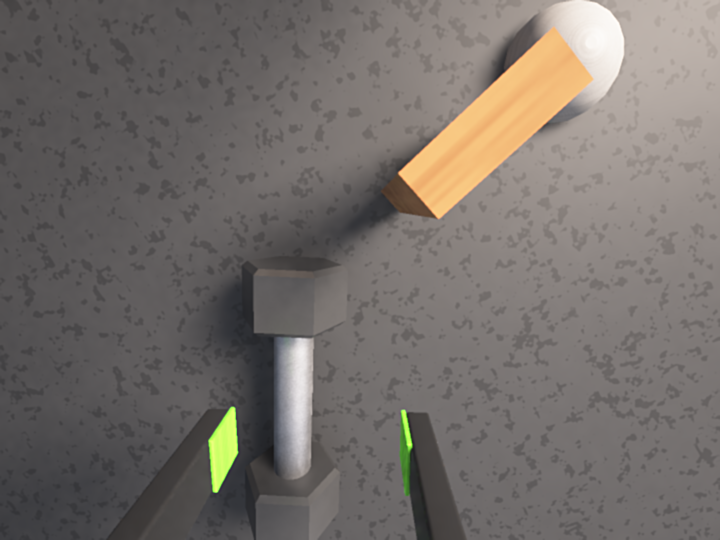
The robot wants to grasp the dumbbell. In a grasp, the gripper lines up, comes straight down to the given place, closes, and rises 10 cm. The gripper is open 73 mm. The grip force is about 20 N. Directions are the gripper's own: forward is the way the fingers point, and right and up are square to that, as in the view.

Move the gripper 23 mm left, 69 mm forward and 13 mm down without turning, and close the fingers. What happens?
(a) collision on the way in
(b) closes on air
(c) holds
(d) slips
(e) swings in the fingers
c

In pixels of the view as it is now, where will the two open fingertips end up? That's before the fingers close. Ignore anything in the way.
[240, 380] and [352, 381]

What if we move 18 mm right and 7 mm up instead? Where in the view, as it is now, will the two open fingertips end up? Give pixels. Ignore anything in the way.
[276, 416] and [442, 418]

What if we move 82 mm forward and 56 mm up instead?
[277, 272] and [390, 273]

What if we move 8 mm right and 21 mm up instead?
[251, 386] and [420, 389]
